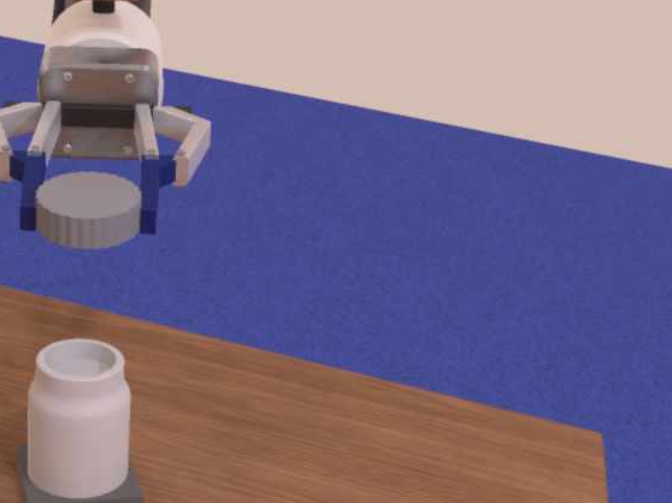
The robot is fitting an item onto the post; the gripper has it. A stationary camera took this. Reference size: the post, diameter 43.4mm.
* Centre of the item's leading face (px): (88, 223)
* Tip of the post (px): (80, 358)
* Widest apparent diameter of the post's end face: 85 px
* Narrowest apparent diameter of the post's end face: 40 px
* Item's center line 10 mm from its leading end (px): (88, 205)
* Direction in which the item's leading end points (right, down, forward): [-0.03, 0.91, 0.41]
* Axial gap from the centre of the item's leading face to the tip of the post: 7.12 cm
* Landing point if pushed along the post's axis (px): (85, 358)
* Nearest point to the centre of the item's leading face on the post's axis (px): (83, 223)
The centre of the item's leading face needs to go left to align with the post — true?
Yes
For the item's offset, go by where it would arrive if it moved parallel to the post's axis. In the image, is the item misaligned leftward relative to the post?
No
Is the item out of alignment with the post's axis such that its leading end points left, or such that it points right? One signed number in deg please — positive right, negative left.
1
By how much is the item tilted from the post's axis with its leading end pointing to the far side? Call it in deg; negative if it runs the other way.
6
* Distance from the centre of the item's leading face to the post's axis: 0.23 cm
